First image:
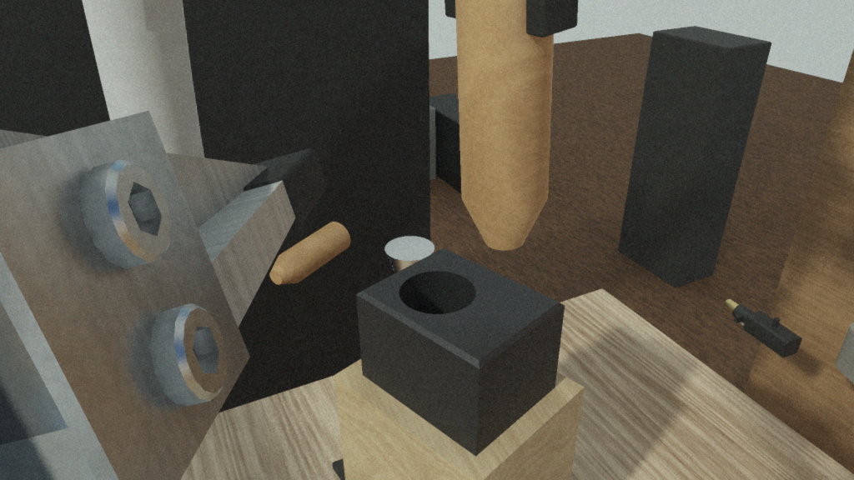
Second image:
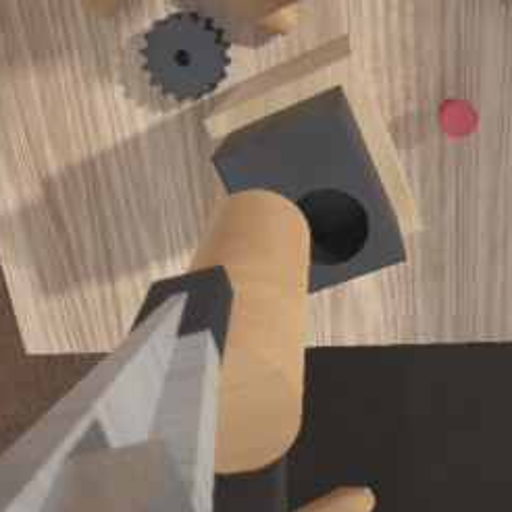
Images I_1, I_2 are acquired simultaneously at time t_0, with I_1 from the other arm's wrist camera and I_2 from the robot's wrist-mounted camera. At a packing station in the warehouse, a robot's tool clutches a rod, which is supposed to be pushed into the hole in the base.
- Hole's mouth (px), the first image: (437, 291)
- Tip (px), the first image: (504, 241)
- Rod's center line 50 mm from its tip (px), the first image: (504, 99)
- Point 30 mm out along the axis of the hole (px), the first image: (437, 221)
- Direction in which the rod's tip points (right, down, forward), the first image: [0.05, 0.89, 0.46]
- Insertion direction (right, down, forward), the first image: [0.01, 0.87, 0.49]
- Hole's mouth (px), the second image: (327, 227)
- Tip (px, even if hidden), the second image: (263, 212)
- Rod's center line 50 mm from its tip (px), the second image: (243, 301)
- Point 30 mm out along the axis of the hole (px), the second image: (325, 265)
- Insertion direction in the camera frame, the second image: [0.09, -0.34, 0.94]
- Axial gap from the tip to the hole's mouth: 25.4 mm
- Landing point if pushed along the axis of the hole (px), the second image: (272, 186)
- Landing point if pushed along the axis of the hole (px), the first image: (500, 301)

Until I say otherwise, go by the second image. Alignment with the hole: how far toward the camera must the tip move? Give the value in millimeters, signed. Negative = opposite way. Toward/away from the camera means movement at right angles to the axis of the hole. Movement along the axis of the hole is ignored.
-11.7

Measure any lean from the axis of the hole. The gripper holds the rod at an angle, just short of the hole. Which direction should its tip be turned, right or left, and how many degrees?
Right, 2.0 degrees

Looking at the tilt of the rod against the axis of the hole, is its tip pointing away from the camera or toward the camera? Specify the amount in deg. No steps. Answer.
Toward, 2.8 degrees

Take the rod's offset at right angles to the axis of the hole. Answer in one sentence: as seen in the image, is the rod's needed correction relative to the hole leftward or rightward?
Its needed correction is rightward.

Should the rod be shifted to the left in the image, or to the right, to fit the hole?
It should be shifted to the right.
